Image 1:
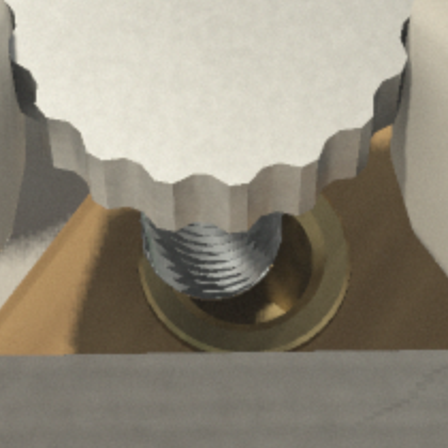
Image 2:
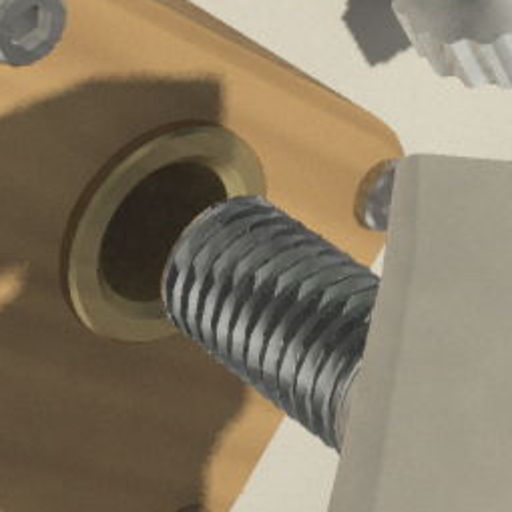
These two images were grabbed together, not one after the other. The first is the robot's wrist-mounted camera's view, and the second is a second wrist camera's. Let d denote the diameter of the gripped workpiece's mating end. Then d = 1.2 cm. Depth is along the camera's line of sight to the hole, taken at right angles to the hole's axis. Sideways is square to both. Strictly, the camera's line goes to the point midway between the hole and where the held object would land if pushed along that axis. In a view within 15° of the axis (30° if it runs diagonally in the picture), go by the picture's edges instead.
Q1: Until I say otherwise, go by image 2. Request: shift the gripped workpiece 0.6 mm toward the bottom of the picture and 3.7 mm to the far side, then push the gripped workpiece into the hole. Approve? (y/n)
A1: Yes. It's already straight, so go ahead.
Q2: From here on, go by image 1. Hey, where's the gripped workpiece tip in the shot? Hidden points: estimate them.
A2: (211, 237)
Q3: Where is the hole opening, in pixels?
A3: (244, 254)
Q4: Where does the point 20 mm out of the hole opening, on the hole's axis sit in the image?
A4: (249, 160)
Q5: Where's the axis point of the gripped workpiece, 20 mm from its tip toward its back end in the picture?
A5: (210, 140)
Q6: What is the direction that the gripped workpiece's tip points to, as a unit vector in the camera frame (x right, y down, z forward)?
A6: [0.02, 0.49, 0.87]
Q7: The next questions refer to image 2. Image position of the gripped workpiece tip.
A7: (222, 263)
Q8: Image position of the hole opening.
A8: (174, 238)
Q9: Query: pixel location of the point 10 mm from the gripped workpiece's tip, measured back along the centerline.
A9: (303, 322)
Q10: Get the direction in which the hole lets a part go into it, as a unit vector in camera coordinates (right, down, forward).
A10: [-0.69, -0.37, 0.62]
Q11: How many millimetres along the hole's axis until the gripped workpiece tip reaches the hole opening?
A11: 9.0 mm
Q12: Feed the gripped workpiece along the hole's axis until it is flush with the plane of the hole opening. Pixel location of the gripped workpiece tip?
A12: (152, 212)
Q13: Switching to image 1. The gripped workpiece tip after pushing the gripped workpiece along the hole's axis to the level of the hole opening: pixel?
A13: (210, 277)
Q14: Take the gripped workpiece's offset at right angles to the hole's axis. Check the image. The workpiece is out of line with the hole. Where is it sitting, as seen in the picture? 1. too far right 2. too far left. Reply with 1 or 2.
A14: 2
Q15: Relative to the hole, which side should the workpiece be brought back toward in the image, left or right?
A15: Right
